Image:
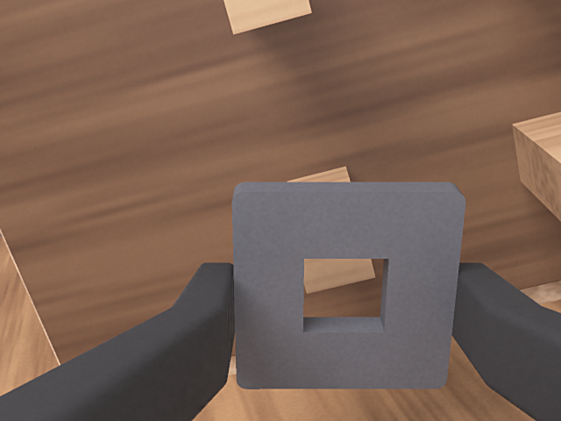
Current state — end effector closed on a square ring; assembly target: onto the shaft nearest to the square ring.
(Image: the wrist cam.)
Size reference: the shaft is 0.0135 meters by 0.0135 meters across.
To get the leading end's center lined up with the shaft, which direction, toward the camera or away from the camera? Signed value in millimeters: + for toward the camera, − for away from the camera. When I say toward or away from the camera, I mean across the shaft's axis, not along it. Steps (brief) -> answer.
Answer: Leading end at (342, 282), shaft at (332, 254)
Gap along the axis ≈ 10.4 mm
Pushed straight on, it lands at (337, 257)
Its miss has a component of 3.3 px away from the camera
Scale that way ≈ 4.83 px/mm
Offset = 3.3 / 4.83 = 0.7 mm
Answer: 0.7
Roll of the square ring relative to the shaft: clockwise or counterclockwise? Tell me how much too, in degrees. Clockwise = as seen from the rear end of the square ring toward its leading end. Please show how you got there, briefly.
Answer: Across its leading end, its midline runs from (235, 282) to (448, 282)
Matched to the shaft, that would run from (239, 306) to (447, 257)
So it's rolled about 15° clockwise
Answer: clockwise, 15°
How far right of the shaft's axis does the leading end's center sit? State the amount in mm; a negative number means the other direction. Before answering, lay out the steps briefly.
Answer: Leading end at (342, 282), shaft at (332, 254)
Gap along the axis ≈ 10.4 mm
Pushed straight on, it lands at (337, 257)
Its miss has a component of 4.2 px right
Scale that way ≈ 5.33 px/mm
Offset = 4.2 / 5.33 = 0.8 mm
Answer: 0.8
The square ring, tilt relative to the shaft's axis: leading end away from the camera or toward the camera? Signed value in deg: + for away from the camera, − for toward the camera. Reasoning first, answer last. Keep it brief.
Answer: If it were straight, the square ring would be seen about 27° from end-on
It's seen about 28° from end-on
Its rear end leans 28 - 27 = 1° away from the camera, so its leading end points toward the camera
Answer: -1
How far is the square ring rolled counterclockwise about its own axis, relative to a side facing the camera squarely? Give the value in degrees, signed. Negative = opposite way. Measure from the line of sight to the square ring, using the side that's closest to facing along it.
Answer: -12
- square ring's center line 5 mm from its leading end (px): (345, 296)
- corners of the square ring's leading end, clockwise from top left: (233, 181), (459, 181), (439, 372), (237, 372)
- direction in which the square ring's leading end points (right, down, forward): [0.00, -0.37, 0.93]
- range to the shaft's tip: 13.4 cm
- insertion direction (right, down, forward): [0.00, -0.36, 0.93]
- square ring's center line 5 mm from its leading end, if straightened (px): (344, 295)
